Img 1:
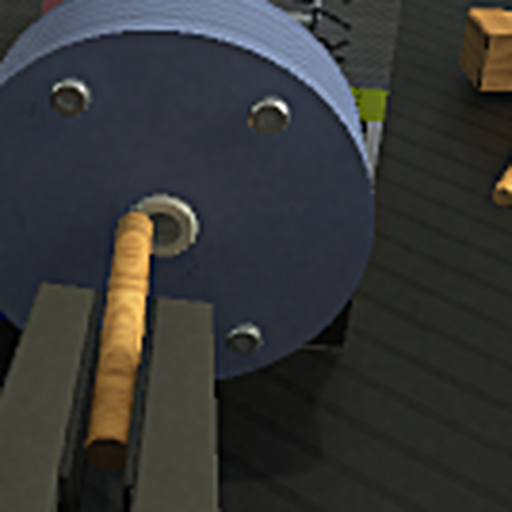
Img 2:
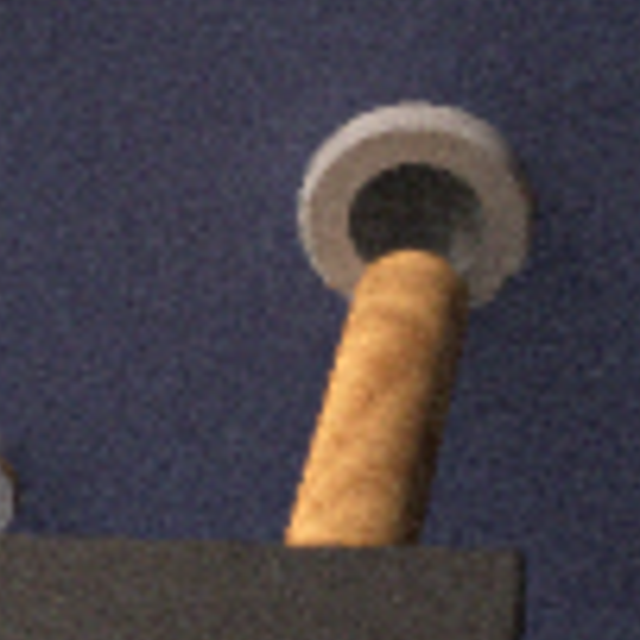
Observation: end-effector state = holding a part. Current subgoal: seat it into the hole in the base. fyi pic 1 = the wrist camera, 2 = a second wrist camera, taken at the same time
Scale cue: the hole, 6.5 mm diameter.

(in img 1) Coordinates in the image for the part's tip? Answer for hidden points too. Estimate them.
x=135, y=227
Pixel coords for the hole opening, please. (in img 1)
x=161, y=229
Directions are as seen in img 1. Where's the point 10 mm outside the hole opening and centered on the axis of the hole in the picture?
x=156, y=265
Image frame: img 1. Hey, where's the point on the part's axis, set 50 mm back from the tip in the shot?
x=110, y=432
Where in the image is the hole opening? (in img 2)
x=416, y=223
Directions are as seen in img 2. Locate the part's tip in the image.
x=413, y=302
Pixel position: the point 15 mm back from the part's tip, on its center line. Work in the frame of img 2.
x=367, y=486
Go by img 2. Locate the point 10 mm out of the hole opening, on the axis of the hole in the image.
x=398, y=344
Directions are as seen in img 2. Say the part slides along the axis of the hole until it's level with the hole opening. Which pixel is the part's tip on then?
x=413, y=299
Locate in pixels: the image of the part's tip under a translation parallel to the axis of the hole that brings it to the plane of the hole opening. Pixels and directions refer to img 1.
x=135, y=226
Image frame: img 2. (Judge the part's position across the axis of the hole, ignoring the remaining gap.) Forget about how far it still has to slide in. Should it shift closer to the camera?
Yes
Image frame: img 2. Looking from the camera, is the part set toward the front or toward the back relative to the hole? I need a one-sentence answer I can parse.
It is set toward the back.
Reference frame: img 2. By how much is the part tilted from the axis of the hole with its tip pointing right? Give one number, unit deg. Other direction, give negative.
3
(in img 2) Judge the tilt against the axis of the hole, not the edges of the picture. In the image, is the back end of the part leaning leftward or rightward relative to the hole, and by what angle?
Leftward, 3°
